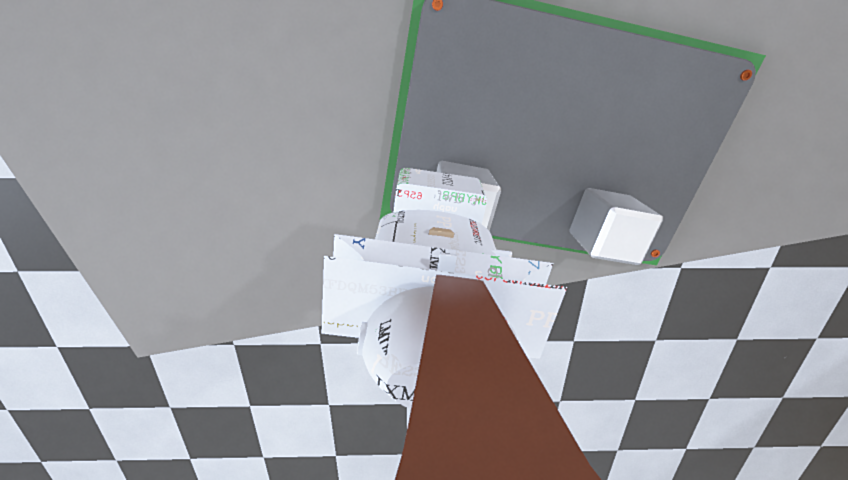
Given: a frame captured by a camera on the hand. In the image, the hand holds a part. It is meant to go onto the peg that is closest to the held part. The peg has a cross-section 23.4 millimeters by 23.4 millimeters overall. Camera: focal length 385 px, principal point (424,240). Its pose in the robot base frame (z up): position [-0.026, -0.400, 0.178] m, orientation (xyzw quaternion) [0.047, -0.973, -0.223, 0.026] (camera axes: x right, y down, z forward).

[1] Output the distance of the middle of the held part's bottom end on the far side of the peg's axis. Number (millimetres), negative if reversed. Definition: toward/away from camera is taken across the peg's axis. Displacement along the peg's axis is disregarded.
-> -7
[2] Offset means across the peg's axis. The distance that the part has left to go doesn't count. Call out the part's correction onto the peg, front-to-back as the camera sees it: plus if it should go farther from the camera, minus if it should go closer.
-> +7 mm
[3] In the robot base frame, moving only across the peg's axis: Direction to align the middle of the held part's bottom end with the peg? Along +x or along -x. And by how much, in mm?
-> 13 mm -x
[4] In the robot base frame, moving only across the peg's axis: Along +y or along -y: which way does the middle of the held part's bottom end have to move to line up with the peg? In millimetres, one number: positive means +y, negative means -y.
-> 2
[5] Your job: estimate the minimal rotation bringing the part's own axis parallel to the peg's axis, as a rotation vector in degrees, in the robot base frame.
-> [2, -2, 0]
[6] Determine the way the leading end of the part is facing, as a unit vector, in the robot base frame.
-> [-0.03, -0.03, -1.00]
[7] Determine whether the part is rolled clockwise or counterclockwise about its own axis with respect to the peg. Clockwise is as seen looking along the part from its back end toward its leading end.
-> counterclockwise
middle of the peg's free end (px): (466,211)
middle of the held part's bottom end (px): (434,210)
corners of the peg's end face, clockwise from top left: (447,183), (497,192), (484,237), (436,229)
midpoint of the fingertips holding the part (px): (447,325)
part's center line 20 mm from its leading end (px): (435,234)
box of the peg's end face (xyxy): [436, 183, 497, 237]
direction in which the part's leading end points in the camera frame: [0.00, -0.46, 0.89]
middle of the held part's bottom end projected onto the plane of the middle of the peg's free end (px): (433,203)
